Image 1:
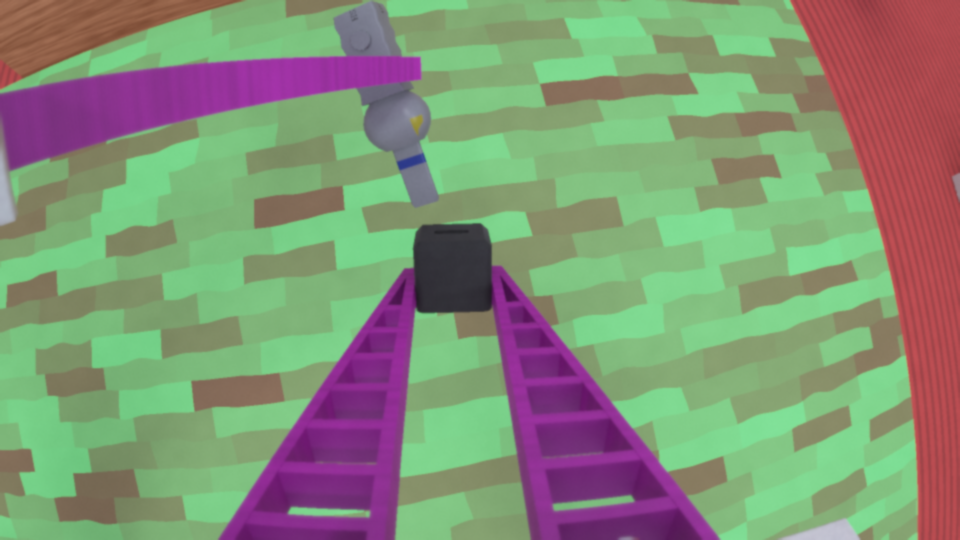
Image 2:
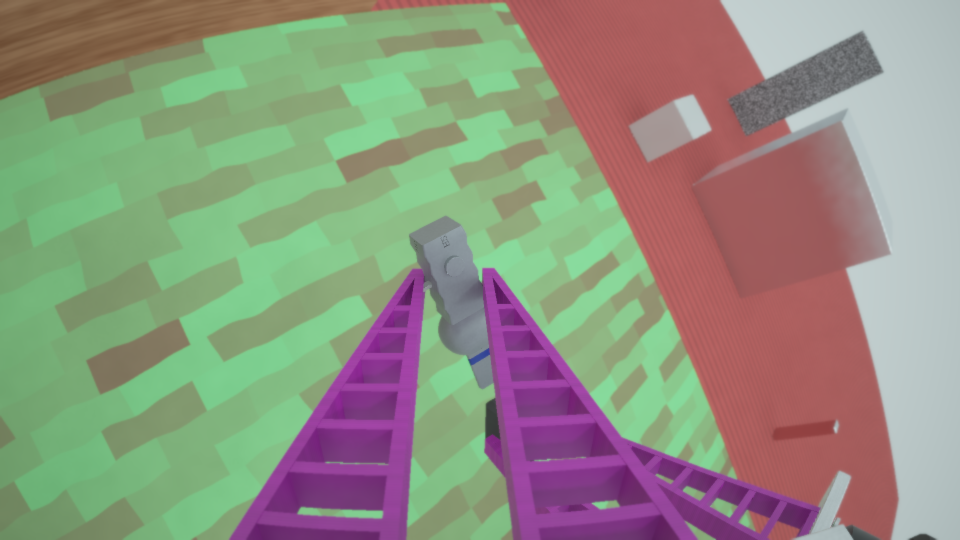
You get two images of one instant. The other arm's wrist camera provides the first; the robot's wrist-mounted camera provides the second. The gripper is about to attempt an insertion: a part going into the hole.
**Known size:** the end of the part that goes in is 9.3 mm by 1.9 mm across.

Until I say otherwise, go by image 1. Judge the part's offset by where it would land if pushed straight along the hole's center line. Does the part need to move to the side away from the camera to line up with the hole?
No

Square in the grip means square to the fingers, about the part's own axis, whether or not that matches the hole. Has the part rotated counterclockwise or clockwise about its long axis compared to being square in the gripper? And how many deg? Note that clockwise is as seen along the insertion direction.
Counterclockwise, 27°

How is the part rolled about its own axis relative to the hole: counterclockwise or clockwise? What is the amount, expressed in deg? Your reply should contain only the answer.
Clockwise, 13°

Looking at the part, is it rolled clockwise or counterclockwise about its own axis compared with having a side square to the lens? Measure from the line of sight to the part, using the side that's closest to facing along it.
Clockwise

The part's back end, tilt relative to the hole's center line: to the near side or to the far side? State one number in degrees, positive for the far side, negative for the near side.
5

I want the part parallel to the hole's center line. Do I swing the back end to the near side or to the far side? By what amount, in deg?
Near side, 5°

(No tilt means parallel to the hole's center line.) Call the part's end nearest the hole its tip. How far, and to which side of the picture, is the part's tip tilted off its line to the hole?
17° to the right

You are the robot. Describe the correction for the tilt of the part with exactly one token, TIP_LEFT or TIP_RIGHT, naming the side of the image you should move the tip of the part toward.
TIP_LEFT

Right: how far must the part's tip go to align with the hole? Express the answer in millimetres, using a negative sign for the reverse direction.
7.3
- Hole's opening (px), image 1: (451, 231)
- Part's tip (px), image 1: (426, 204)
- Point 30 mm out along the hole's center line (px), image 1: (449, 131)
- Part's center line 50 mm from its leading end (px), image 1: (373, 53)
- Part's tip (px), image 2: (490, 383)
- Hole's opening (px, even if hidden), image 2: (523, 400)
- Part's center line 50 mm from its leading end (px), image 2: (449, 270)
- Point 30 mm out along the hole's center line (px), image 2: (528, 329)
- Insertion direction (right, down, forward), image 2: [-0.01, 0.92, 0.40]
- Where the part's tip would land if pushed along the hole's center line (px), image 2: (490, 396)
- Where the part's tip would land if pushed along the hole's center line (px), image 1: (427, 222)
